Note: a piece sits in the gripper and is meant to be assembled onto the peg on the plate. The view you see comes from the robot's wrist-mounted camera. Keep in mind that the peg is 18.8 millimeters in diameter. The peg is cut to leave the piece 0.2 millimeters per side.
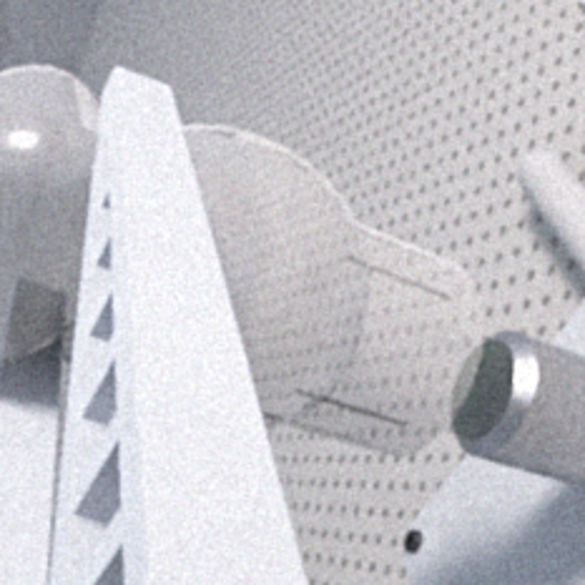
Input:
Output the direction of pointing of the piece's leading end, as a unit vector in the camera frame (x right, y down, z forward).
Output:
[0.88, 0.35, 0.31]
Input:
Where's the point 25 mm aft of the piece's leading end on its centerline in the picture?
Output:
[264, 303]
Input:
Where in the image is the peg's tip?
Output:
[481, 389]
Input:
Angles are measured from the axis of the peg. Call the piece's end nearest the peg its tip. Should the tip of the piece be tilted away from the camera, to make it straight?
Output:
No
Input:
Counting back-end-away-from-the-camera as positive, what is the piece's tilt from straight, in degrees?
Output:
-3.1 degrees
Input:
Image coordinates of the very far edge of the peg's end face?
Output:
[455, 380]
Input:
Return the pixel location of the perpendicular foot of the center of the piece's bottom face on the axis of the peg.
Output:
[421, 369]
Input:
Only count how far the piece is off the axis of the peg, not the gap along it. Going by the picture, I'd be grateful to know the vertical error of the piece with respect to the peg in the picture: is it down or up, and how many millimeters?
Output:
Up, 1.4 mm
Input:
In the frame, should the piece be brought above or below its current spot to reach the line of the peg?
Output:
Below
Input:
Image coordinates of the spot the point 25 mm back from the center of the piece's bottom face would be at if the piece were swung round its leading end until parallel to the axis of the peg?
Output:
[259, 303]
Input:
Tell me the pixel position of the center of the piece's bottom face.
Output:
[418, 358]
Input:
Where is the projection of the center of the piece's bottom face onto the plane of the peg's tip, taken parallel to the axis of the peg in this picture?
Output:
[477, 378]
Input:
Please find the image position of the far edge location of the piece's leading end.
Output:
[368, 341]
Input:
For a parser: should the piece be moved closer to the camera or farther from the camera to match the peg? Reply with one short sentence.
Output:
It should be moved closer to the camera.
